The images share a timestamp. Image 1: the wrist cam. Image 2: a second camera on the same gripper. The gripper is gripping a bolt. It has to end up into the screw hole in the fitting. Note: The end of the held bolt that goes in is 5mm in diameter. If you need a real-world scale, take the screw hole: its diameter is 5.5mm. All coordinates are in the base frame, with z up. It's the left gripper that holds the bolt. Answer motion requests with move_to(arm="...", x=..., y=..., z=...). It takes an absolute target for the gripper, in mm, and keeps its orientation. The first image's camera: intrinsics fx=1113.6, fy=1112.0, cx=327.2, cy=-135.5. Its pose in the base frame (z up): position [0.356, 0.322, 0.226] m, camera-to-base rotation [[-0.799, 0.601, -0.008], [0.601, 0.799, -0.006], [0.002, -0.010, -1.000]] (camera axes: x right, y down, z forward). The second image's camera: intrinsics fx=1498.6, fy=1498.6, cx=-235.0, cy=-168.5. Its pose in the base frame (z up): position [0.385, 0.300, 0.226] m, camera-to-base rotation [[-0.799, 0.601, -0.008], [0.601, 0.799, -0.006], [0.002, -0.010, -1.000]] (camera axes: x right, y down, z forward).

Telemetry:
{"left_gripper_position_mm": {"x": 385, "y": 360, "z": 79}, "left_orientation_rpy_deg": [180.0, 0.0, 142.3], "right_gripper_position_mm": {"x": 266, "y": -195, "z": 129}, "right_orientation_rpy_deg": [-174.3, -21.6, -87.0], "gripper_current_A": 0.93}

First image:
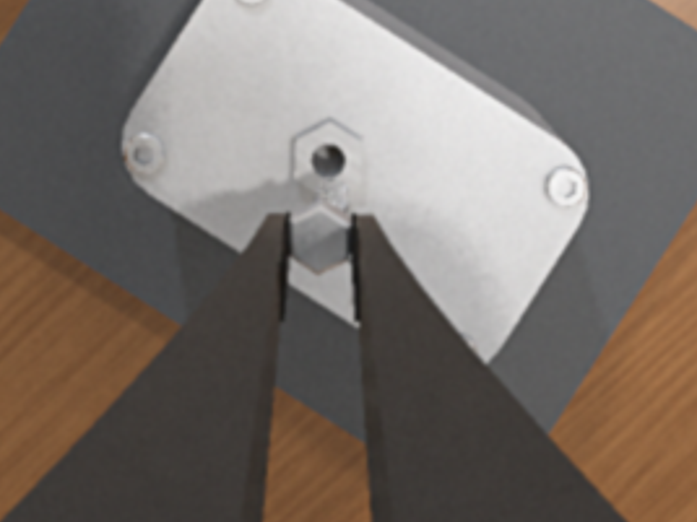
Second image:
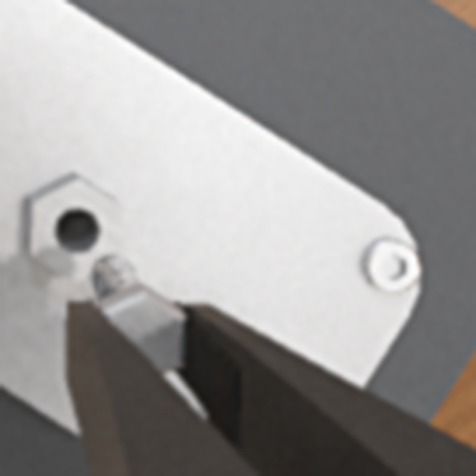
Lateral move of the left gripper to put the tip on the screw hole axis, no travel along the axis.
move_to(arm="left", x=385, y=359, z=79)
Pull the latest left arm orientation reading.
[180.0, 0.0, 142.3]
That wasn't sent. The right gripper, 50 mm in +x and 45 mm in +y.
move_to(arm="right", x=316, y=-150, z=129)
